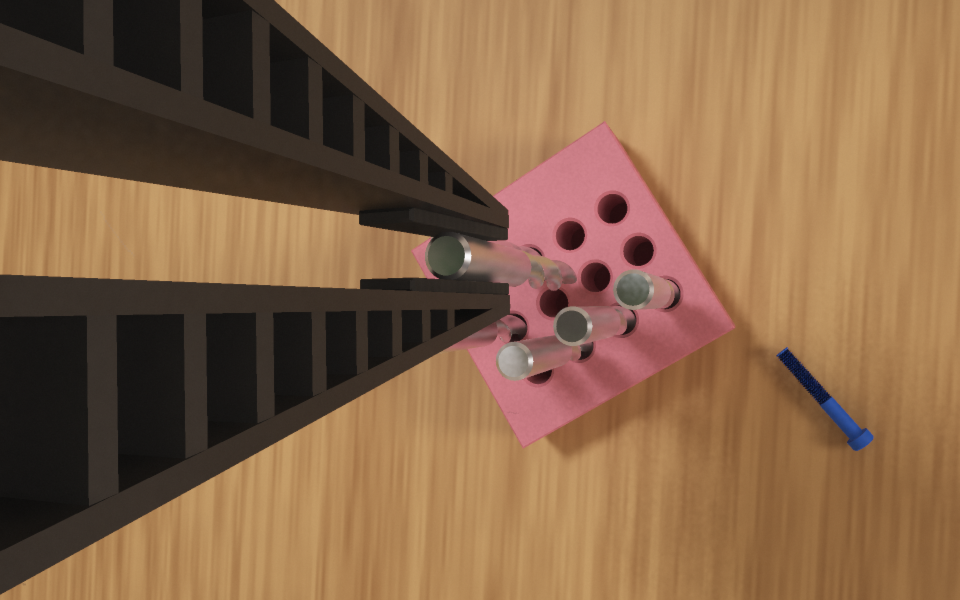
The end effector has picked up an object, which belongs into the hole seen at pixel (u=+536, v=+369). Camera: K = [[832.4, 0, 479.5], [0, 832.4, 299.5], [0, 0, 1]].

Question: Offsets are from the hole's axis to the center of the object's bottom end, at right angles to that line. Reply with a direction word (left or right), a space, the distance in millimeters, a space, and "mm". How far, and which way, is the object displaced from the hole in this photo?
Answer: right 9.7 mm
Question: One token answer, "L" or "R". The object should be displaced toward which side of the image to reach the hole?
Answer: L
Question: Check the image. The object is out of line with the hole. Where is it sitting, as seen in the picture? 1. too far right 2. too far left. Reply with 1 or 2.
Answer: 1
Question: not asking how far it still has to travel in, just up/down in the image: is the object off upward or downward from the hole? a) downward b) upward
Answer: b
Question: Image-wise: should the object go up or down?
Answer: Down
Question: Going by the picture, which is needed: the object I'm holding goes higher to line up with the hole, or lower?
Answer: lower
